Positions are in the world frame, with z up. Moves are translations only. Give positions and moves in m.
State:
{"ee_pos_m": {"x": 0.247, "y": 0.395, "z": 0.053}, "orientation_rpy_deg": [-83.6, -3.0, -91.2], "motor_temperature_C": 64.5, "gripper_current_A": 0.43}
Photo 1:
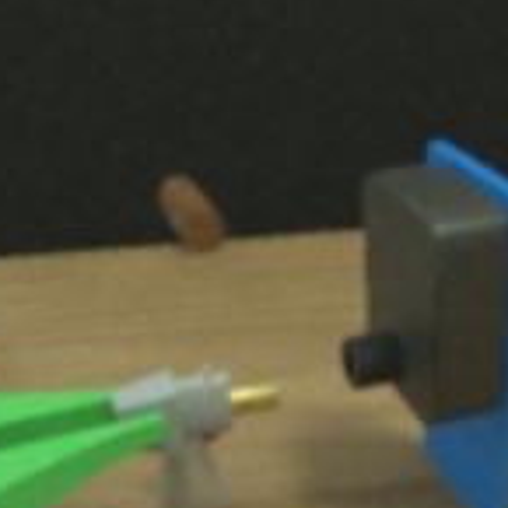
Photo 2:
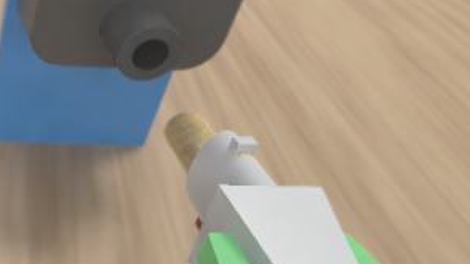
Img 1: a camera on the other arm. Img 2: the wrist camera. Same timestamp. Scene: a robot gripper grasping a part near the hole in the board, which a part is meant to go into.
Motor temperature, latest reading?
64.5 C

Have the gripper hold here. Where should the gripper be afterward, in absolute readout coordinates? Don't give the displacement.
{"x": 0.247, "y": 0.395, "z": 0.053}
